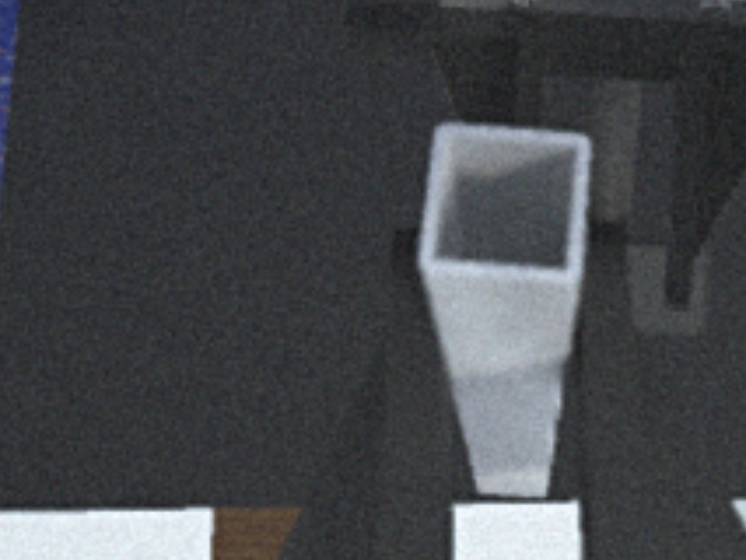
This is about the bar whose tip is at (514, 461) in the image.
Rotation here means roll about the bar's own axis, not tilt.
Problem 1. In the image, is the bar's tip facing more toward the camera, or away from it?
Away
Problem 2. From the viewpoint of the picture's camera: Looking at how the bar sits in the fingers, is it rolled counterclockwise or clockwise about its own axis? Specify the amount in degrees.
Clockwise, 7 degrees
